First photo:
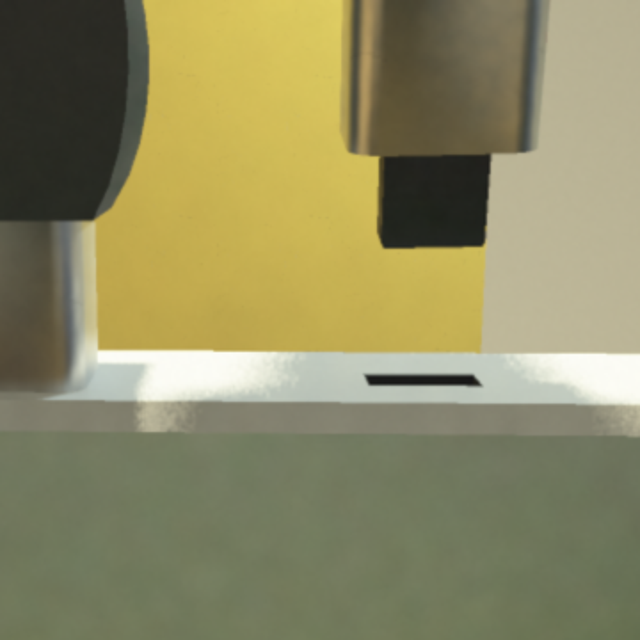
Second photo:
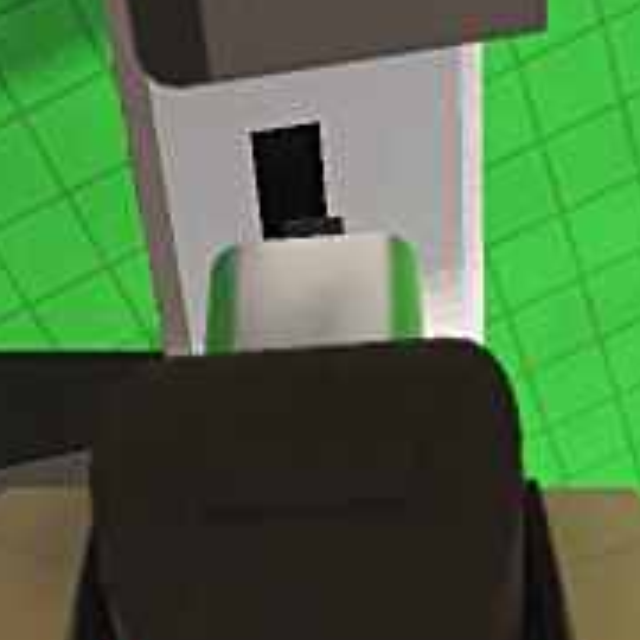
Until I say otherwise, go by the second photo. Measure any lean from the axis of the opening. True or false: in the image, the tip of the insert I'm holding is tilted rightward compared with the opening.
True

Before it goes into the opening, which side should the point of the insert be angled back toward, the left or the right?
It should be angled back toward the left.

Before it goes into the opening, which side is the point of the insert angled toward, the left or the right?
It's angled toward the right.

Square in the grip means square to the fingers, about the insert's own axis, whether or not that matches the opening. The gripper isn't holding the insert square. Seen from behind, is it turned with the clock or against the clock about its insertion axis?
It's turned against the clock.

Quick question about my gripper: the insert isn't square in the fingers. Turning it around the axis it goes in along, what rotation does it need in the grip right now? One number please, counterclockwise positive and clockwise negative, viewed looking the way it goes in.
-5°

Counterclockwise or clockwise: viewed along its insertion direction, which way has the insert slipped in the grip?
It has slipped counterclockwise in the grip.

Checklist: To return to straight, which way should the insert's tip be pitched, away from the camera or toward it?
The tip should be pitched 3° toward the camera.
